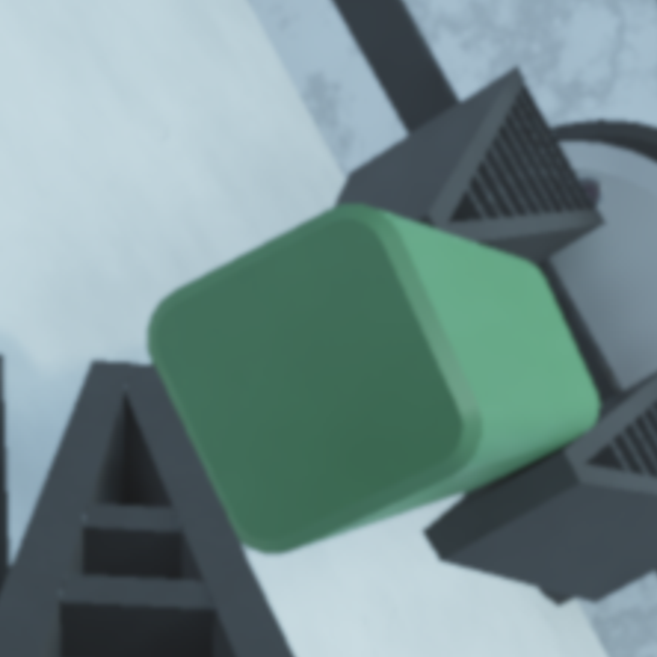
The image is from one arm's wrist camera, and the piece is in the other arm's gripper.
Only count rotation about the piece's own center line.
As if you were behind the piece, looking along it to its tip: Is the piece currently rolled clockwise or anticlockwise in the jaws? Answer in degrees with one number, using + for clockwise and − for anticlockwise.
-5
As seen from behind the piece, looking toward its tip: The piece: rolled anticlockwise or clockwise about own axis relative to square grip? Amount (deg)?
5° anticlockwise
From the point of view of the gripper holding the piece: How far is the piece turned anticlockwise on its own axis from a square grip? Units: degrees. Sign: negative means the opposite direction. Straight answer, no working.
5
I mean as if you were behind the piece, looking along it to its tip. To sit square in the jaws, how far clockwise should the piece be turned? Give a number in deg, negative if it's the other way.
5
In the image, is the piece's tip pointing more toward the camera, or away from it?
toward
